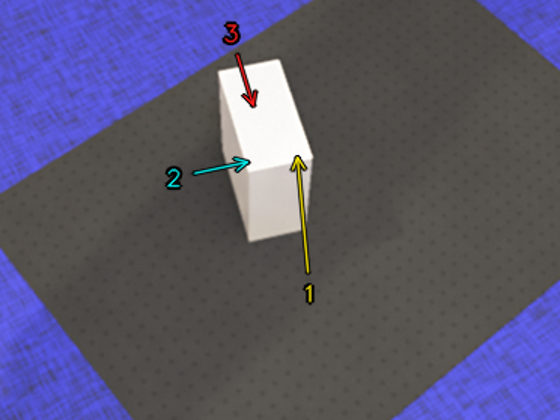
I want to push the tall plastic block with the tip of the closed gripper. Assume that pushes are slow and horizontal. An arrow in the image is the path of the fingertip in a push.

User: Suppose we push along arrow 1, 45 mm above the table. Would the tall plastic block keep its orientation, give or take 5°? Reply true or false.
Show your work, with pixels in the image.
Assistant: The push goes from (308, 272) to (297, 157).
In the image, it goes mostly up.
The center of mass is at (263, 153). Projected to the push's height, it's at (263, 142).
The push's line passes right of the center of mass.
Pushing up, right of the center of mass, turns it counterclockwise.
Answer: false
